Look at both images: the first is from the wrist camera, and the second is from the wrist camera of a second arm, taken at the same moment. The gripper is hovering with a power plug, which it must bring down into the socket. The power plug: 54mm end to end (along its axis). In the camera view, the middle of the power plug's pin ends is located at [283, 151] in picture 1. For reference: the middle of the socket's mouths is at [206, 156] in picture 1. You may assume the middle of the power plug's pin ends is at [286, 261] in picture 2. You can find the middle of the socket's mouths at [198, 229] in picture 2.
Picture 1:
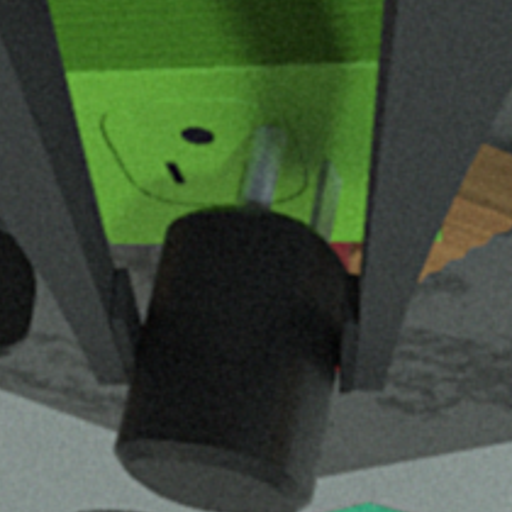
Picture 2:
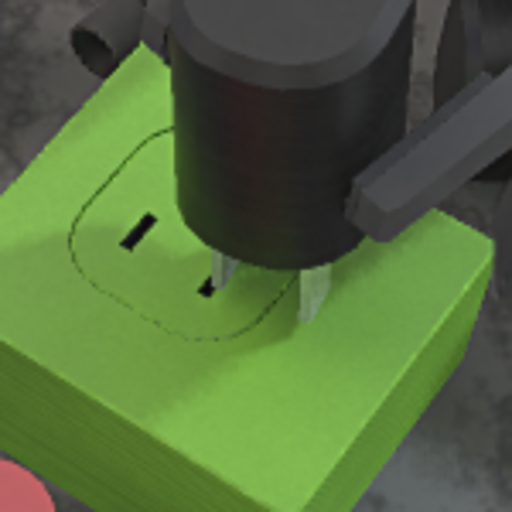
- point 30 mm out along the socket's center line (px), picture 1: [185, 333]
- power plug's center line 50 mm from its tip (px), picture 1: [217, 462]
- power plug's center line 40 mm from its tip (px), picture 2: [291, 60]
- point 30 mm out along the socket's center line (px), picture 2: [216, 92]
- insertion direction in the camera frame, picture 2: [-0.01, 0.54, 0.84]
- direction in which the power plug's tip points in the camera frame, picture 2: [0.08, 0.59, 0.81]
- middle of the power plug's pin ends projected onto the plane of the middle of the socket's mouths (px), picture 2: [286, 265]
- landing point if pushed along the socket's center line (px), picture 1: [284, 146]
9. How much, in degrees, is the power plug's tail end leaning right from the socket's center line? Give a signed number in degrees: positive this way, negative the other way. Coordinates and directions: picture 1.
-6
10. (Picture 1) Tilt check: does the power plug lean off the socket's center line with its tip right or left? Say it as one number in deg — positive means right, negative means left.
+6
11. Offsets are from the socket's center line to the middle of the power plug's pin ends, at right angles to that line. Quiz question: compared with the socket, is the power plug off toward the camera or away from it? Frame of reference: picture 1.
Toward it
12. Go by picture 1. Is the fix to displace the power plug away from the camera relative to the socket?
Yes
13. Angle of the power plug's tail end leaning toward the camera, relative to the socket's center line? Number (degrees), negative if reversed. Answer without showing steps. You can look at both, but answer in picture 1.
-2
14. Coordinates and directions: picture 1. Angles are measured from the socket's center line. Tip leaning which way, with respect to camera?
Toward the camera.
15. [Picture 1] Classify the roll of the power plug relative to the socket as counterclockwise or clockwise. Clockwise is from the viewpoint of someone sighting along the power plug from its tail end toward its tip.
counterclockwise
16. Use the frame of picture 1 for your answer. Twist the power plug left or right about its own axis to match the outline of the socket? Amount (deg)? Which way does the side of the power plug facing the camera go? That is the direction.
right, 8°
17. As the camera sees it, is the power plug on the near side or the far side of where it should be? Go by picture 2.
the near side
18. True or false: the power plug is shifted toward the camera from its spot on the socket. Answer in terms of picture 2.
True
